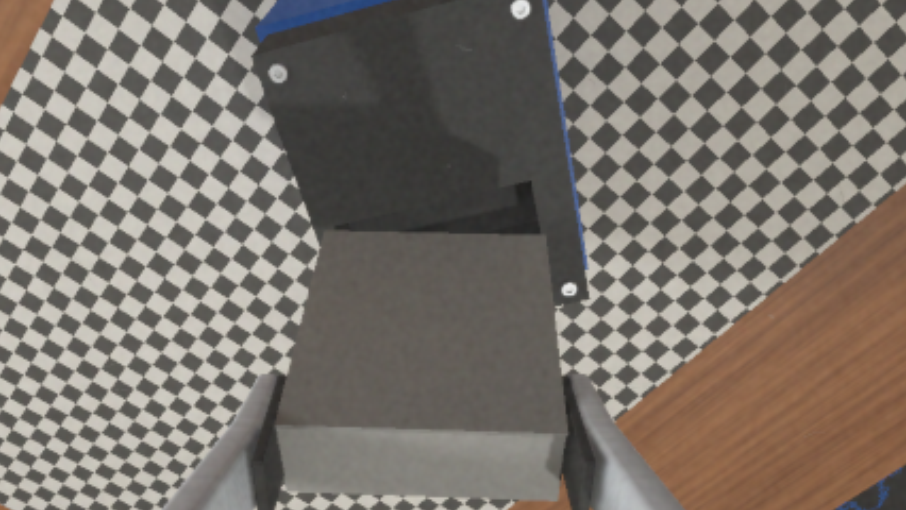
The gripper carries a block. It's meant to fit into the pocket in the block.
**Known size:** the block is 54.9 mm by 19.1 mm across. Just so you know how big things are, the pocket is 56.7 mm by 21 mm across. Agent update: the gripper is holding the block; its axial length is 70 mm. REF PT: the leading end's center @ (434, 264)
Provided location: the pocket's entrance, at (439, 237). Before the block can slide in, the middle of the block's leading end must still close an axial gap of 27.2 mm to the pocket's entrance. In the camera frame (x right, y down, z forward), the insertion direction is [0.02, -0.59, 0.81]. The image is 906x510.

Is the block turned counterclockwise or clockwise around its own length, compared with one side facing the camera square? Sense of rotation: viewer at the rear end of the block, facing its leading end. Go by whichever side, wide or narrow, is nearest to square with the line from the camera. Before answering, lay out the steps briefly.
Across its leading end, its midline runs from (329, 261) to (540, 266)
Square to the camera, that would run from (329, 257) to (539, 271)
So it's rolled about 3° counterclockwise
Final answer: Counterclockwise
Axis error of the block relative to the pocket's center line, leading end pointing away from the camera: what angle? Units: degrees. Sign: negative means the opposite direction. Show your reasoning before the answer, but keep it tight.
If it were straight, the block would be seen about 27° from end-on
It's seen about 34° from end-on
Its rear end leans 34 - 27 = 7° away from the camera, so its leading end points toward the camera
Final answer: -7
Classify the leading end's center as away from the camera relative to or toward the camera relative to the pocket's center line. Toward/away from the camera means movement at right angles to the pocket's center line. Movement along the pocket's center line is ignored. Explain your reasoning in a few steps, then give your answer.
Leading end at (434, 264), pocket at (439, 237)
Gap along the axis ≈ 27.2 mm
Pushed straight in, it lands at (435, 220)
Its miss has a component of 17.2 px toward the camera
Scale that way ≈ 3.26 px/mm
Offset = 17.2 / 3.26 = 5.3 mm
Final answer: Toward
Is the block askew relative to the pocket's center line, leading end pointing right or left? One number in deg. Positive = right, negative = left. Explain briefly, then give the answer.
Leading end at (434, 264)
50 mm back along its center line: (425, 397)
If it were straight, that would be at (431, 375)
The difference has a component of 6.2 px left
At about 4.79 px/mm, that's 6.2 / 4.79 = 1.3 mm
Its rear end leans asin(1.3 / 50) = 1° that way, so its leading end points right
Final answer: 1
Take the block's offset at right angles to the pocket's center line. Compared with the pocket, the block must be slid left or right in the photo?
Right
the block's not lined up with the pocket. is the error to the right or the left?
to the left
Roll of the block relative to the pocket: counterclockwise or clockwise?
Clockwise
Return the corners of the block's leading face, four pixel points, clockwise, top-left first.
(326, 231), (543, 235), (537, 295), (332, 290)
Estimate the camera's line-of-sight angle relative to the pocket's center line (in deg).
25
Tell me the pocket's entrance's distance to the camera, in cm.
24.0 cm
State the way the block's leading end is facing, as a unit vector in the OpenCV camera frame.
[0.05, -0.68, 0.73]
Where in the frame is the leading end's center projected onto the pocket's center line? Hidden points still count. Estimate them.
(438, 282)
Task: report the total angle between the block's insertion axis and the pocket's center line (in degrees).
7
